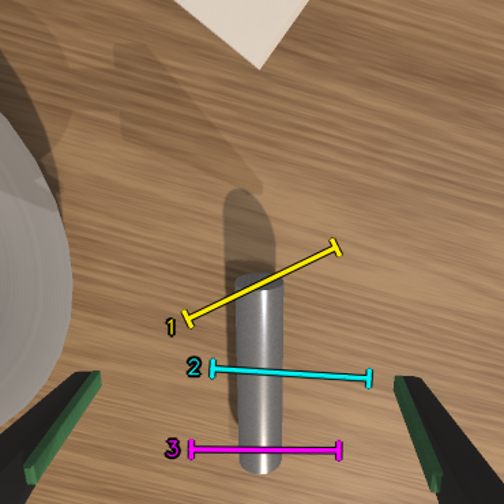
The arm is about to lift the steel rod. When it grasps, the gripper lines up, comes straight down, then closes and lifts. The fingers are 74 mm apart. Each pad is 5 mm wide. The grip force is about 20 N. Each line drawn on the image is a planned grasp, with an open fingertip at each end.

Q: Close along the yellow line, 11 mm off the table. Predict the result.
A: It slips out as the fingers close.
